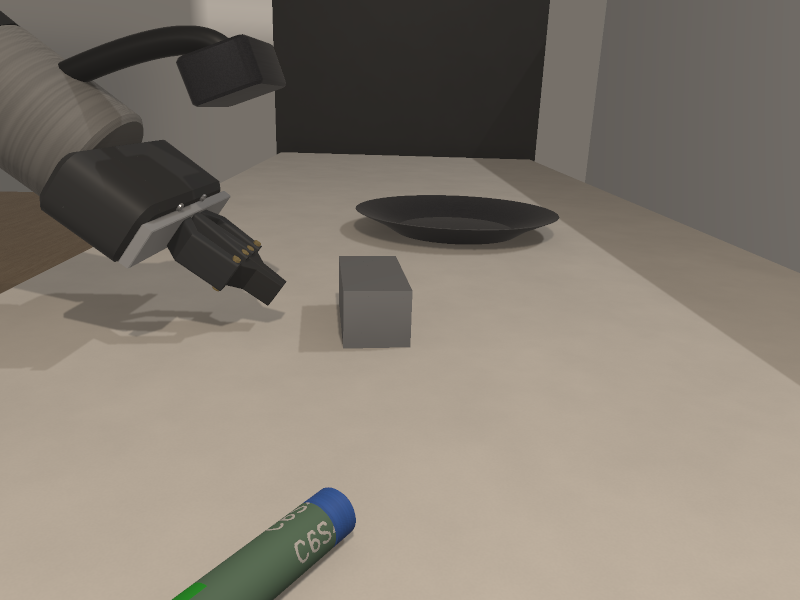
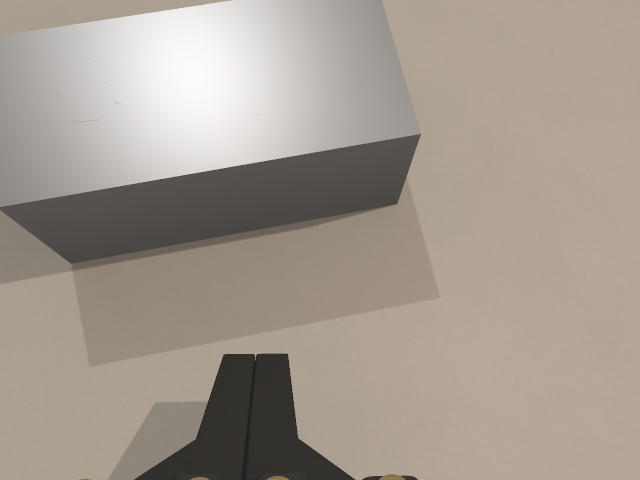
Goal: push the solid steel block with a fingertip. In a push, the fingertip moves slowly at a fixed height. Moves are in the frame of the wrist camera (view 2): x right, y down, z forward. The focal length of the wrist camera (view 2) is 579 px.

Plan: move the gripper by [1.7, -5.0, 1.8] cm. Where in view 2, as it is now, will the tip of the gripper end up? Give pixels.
[348, 125]

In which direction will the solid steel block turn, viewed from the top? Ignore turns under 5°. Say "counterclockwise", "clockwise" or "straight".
counterclockwise

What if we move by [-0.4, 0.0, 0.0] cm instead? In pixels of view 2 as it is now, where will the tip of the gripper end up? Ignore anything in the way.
[237, 384]
